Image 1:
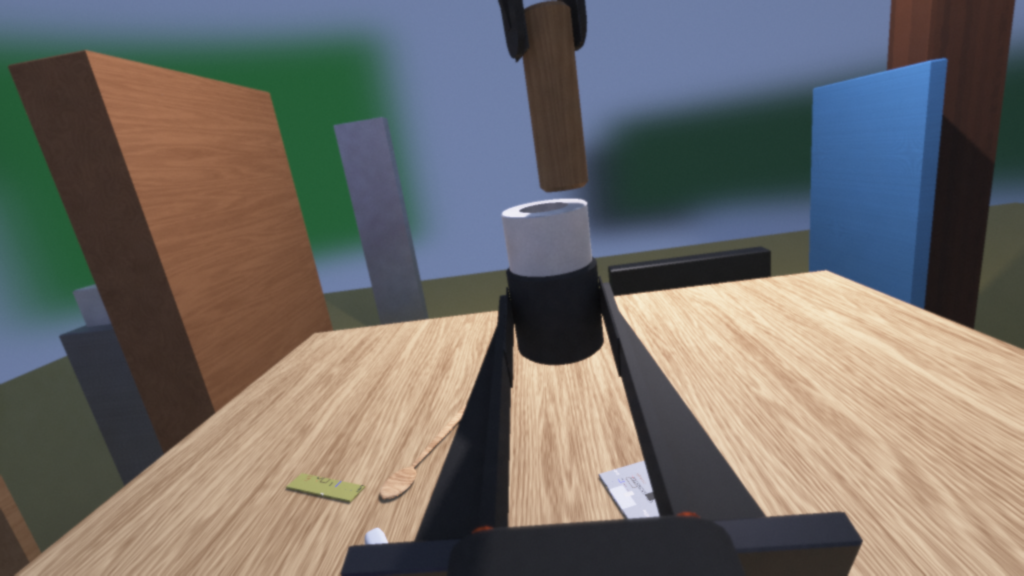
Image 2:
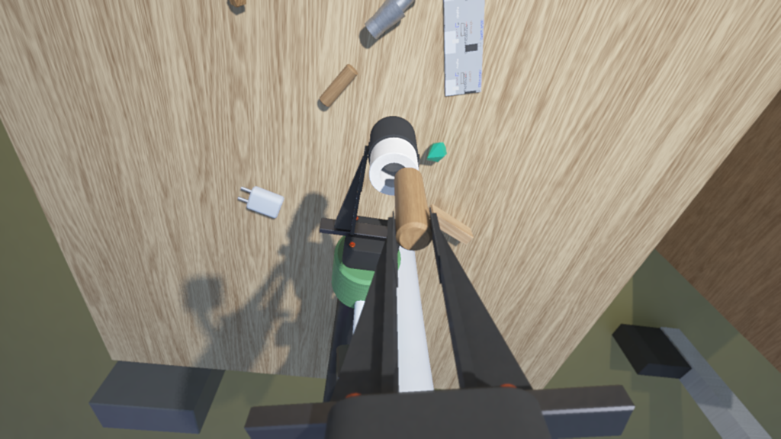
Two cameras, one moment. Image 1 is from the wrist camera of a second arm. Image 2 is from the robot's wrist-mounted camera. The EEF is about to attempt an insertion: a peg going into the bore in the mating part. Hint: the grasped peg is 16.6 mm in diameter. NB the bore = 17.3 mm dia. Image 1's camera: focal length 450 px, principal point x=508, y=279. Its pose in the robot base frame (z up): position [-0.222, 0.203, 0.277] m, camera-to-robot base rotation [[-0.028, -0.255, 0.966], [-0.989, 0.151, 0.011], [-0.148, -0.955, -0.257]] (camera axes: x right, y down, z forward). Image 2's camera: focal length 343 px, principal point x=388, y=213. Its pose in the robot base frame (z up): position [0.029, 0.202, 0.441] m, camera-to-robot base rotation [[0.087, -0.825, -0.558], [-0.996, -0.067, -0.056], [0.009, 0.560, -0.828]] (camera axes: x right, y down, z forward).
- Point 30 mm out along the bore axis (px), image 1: x=532, y=115
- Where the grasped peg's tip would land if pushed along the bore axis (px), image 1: x=566, y=203
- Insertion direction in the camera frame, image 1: [0.15, 0.94, 0.31]
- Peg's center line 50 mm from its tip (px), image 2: x=413, y=231
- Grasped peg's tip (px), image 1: x=564, y=188
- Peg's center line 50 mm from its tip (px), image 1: x=545, y=29
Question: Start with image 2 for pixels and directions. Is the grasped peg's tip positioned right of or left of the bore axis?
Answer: Right
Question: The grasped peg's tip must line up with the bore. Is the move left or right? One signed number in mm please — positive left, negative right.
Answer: 8.2
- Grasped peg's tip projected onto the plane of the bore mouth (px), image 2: x=407, y=174
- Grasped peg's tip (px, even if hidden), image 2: x=408, y=178
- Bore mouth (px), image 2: x=393, y=175
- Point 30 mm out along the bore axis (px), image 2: x=394, y=204
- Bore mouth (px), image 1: x=543, y=207
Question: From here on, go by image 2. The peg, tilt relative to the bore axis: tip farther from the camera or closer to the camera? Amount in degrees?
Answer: Farther, 3°
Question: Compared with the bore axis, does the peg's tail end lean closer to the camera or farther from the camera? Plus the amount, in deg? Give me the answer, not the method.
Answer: Closer, 3°
